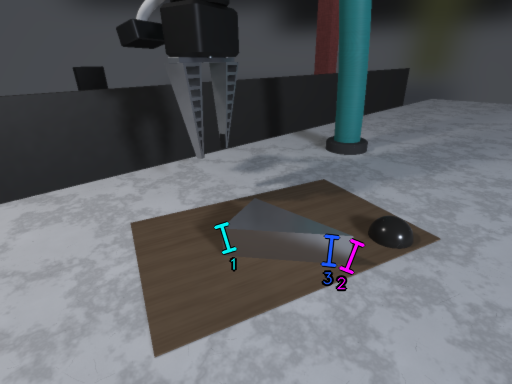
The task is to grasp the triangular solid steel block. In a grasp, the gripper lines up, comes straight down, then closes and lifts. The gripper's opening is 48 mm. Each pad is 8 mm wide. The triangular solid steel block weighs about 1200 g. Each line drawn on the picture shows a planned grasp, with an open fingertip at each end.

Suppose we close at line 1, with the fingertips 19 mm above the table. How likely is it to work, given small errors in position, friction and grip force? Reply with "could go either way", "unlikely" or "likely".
unlikely
